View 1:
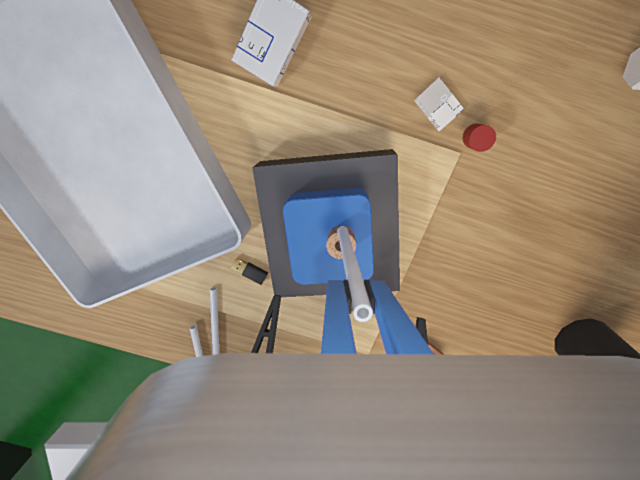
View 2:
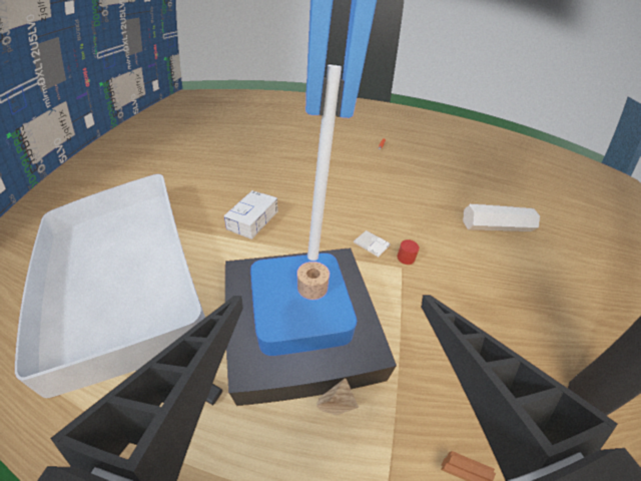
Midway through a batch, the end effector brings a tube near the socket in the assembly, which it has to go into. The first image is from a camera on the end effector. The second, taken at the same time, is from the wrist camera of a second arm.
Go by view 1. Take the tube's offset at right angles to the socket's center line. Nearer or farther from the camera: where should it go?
farther
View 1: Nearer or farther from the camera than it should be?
nearer
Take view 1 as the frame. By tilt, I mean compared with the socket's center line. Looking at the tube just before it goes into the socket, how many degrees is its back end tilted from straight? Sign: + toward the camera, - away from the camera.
+7°
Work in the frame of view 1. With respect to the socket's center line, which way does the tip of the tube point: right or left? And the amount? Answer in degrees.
4° left
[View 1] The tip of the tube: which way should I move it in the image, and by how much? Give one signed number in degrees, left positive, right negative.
-4°
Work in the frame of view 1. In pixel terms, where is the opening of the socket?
[341, 245]
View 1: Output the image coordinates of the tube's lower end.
[342, 230]
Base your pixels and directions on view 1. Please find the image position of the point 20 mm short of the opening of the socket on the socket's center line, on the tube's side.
[340, 257]
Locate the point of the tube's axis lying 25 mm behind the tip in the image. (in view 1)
[344, 240]
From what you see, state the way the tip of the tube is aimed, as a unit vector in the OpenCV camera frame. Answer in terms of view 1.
[0.00, -0.26, 0.96]
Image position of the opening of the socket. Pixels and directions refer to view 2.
[313, 273]
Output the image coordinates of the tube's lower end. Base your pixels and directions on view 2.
[312, 257]
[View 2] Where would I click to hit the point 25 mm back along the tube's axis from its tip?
[316, 226]
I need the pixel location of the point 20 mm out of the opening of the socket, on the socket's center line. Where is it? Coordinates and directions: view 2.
[314, 251]
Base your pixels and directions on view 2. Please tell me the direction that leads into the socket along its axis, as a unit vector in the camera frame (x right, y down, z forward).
[-0.06, 0.74, 0.66]
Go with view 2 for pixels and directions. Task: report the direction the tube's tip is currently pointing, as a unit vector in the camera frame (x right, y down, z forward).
[-0.10, 0.82, 0.56]
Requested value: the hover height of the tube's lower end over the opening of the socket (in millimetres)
2.6
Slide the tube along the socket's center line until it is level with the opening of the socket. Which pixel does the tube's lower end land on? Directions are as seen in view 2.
[312, 259]
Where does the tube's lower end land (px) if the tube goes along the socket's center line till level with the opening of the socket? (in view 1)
[342, 229]
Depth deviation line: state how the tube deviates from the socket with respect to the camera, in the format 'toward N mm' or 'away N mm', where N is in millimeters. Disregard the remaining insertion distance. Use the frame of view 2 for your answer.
away 12.8 mm
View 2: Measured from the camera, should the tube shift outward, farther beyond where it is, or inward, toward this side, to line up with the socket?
Inward
